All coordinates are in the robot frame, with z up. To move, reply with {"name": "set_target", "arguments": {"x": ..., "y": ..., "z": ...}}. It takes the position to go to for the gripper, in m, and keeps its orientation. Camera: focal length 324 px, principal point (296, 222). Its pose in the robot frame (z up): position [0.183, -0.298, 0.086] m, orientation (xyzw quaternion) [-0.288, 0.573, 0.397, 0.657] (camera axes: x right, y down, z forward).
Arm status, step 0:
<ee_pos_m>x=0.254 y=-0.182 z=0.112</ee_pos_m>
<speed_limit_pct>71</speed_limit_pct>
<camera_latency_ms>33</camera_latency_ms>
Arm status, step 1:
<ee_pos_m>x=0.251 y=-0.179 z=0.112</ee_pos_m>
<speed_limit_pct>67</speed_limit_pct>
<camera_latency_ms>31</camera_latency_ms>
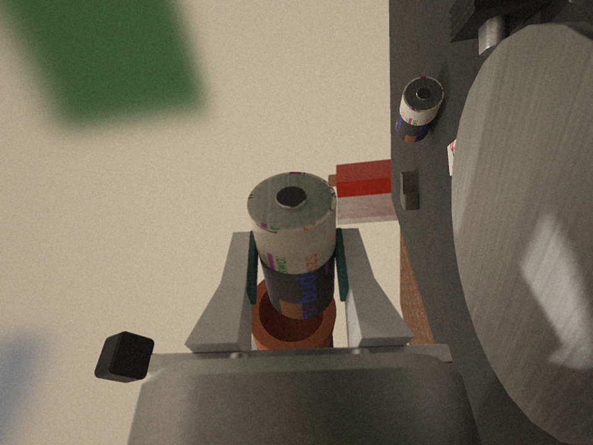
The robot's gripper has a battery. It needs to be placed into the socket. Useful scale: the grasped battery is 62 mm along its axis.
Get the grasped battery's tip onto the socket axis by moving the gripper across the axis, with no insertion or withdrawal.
{"name": "set_target", "arguments": {"x": 0.247, "y": -0.180, "z": 0.117}}
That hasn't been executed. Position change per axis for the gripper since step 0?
x=-0.003 y=0.003 z=0.000
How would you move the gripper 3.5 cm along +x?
{"name": "set_target", "arguments": {"x": 0.286, "y": -0.179, "z": 0.112}}
